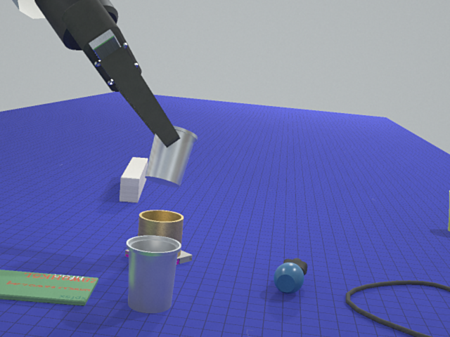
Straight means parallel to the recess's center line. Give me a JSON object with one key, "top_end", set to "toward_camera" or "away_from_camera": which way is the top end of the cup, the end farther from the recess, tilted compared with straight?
{"top_end": "away_from_camera"}
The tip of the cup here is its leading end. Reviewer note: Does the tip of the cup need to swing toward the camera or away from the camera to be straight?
The tip needs to swing 22° away from the camera.
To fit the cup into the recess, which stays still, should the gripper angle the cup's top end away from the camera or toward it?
Angle the top end 22 degrees toward the camera.
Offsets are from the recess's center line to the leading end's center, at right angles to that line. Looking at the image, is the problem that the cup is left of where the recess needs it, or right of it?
It's left of it.
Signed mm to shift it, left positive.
-1 mm
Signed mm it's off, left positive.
1 mm
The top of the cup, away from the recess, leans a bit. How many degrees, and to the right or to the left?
11° to the right
